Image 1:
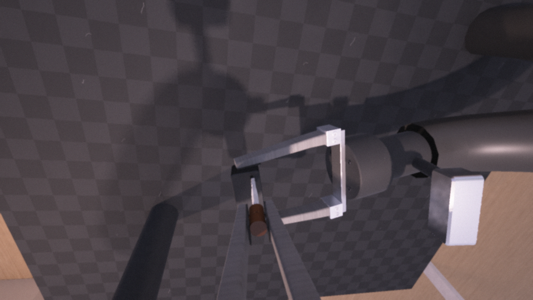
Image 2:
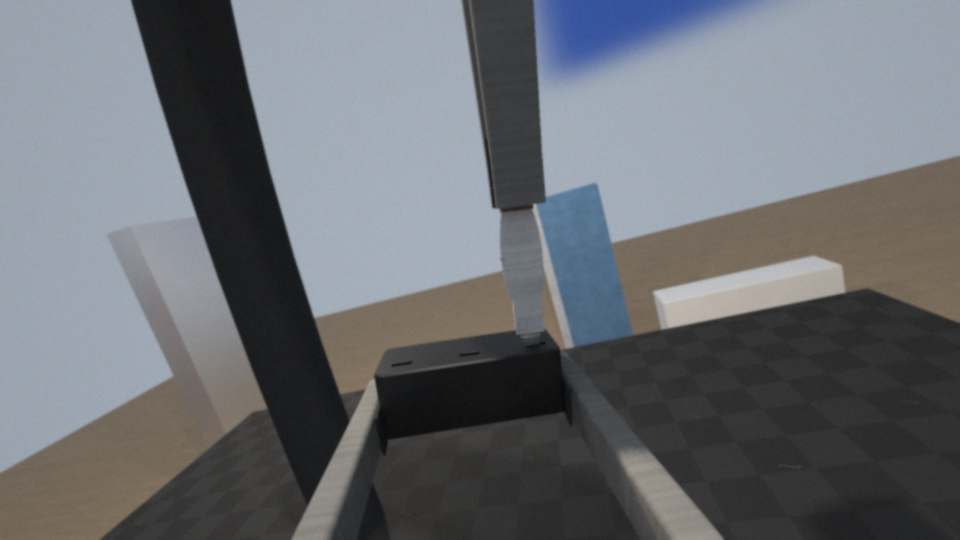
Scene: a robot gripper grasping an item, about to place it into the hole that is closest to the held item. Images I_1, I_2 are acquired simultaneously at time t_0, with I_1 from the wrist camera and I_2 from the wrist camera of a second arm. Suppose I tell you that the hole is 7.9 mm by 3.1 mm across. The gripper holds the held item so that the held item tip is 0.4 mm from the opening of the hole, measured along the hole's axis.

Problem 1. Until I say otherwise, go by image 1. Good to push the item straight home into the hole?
No. Move the item 0.7 mm left and 1.8 mm toward the camera. Then push it straight in.
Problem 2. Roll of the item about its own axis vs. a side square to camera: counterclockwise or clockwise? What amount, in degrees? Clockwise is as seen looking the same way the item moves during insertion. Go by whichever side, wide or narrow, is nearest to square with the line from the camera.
Can't tell exactly from this view: somewhere between 6 degrees clockwise and 31 degrees counterclockwise. A closer look or another angle would help.
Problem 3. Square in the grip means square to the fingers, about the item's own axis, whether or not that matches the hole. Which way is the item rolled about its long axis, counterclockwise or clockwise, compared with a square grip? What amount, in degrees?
Unclear from this view: probably between 21 degrees clockwise and 12 degrees counterclockwise. A closer look or another angle would help.
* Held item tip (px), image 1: (253, 180)
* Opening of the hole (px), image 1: (252, 179)
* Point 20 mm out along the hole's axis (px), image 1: (253, 189)
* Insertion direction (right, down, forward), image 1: [-0.11, -0.31, 0.94]
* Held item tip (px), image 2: (531, 344)
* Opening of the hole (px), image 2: (536, 344)
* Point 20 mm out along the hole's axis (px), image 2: (530, 293)
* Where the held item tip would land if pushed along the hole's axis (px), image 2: (531, 345)
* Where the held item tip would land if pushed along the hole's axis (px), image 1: (253, 180)
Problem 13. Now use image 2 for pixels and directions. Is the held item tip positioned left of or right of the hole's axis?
Left
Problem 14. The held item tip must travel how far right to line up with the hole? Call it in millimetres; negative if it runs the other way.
1.7
